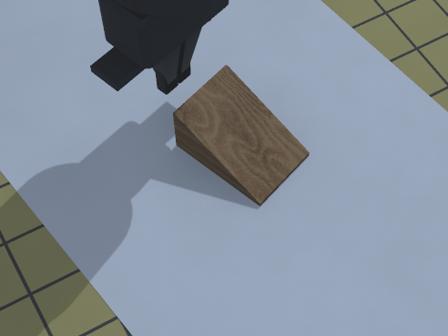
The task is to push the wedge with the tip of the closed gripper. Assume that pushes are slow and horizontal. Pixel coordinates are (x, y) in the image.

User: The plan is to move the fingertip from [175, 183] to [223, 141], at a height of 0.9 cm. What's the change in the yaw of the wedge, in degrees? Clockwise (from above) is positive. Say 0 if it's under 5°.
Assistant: 0
